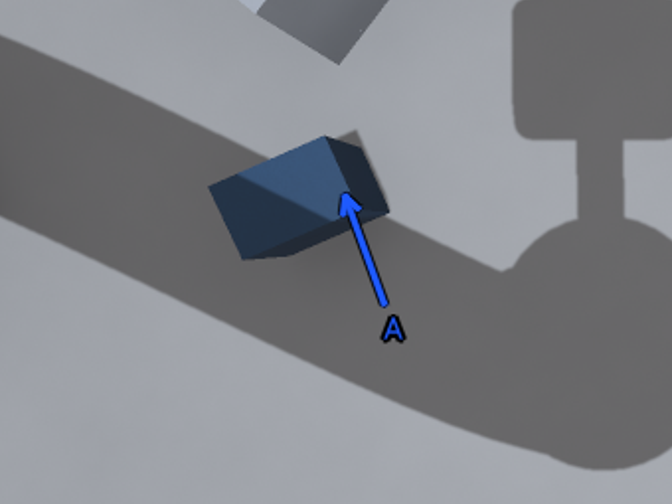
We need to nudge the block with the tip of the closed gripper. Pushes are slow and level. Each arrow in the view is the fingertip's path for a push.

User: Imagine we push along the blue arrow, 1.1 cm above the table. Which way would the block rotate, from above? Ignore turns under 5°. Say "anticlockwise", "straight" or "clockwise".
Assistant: anticlockwise
